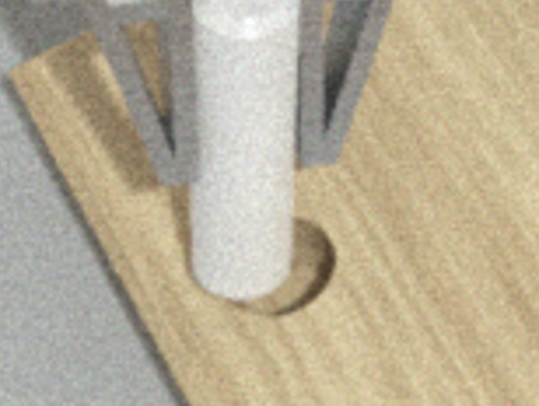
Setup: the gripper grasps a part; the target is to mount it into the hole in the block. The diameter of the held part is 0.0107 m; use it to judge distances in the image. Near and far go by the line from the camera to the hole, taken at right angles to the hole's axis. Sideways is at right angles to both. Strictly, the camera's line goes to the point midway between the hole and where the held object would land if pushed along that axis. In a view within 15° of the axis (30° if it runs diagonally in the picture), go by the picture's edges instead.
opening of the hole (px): [277, 265]
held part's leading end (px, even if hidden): [241, 268]
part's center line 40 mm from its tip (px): [245, 16]
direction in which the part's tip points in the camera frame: [-0.19, 0.70, 0.69]
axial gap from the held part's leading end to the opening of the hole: 3.0 mm
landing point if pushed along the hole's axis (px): [247, 282]

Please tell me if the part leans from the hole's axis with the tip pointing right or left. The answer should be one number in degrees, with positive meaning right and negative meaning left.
-15

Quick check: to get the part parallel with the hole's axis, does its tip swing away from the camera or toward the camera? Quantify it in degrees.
away, 4°

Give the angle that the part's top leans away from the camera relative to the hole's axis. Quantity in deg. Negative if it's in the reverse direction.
+4

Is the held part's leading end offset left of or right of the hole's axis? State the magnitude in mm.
left, 3.7 mm

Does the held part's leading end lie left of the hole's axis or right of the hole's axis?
left
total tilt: 16°
